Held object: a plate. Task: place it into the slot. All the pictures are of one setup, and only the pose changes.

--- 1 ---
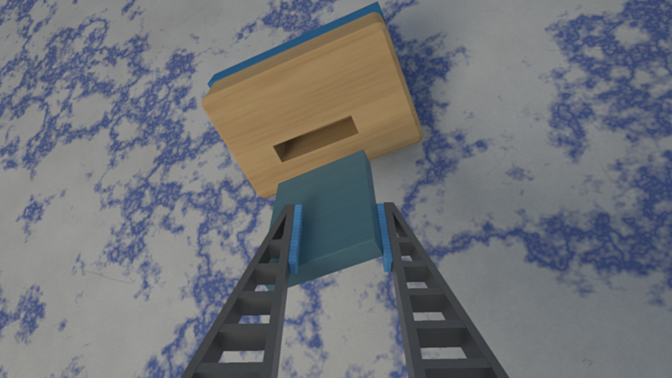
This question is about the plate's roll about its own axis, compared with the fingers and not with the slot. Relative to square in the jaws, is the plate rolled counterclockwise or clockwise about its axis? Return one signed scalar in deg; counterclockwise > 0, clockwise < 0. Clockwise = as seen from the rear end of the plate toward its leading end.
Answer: 23
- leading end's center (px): [323, 173]
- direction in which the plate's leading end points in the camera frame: [-0.01, -0.55, 0.84]

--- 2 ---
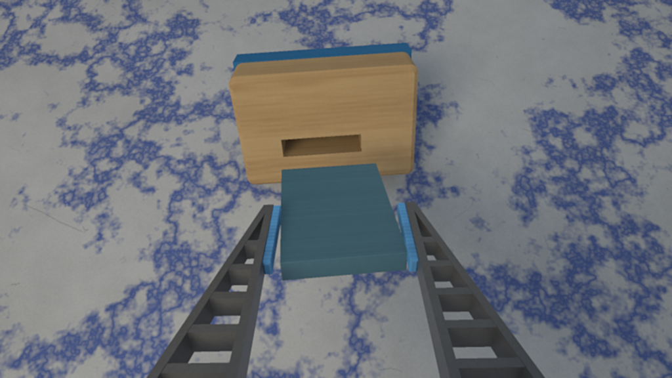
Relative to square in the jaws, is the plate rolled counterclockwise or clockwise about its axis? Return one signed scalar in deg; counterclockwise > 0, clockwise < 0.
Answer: 0
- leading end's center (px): [329, 173]
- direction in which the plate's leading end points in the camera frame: [-0.10, -0.54, 0.83]

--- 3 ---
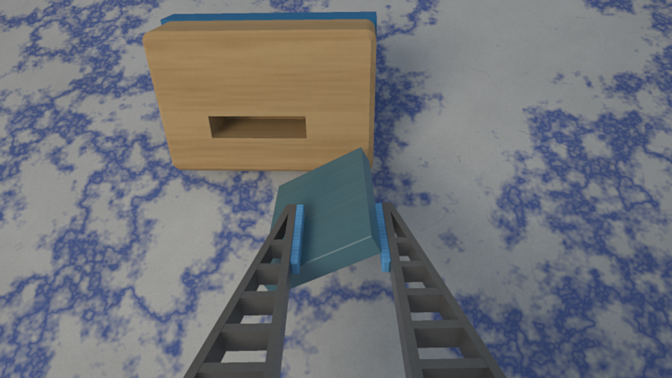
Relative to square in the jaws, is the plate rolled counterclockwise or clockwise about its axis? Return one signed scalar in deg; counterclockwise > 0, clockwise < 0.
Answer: 27
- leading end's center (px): [323, 173]
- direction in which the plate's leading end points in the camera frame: [-0.01, -0.55, 0.84]

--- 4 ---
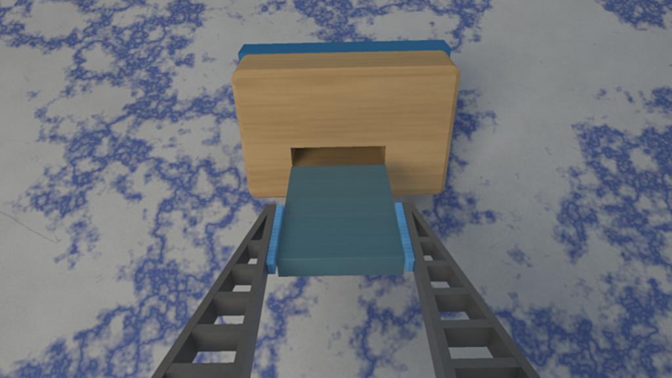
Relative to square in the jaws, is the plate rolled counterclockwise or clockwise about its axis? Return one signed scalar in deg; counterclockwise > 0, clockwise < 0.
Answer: 0
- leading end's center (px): [338, 173]
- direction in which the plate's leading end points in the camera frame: [-0.01, -0.55, 0.84]

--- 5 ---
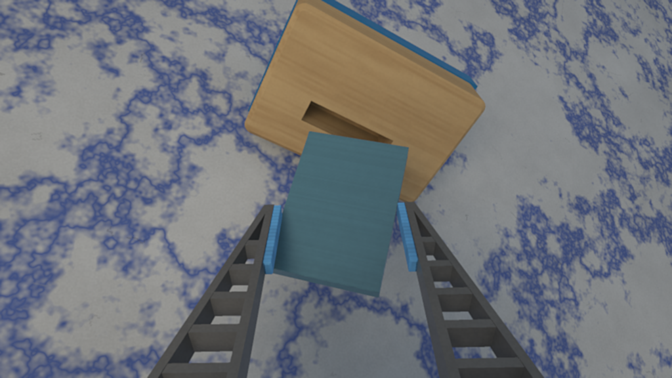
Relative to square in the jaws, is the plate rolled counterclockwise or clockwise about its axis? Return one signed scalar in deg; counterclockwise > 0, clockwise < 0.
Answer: 4
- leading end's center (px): [358, 143]
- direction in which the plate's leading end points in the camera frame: [0.24, -0.88, 0.42]

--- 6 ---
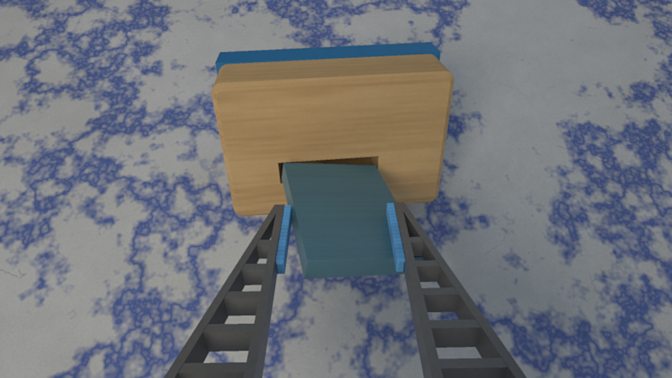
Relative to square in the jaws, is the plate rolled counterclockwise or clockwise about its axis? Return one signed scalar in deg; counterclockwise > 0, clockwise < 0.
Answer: -11
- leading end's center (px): [329, 171]
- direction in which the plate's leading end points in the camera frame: [-0.22, -0.57, 0.79]
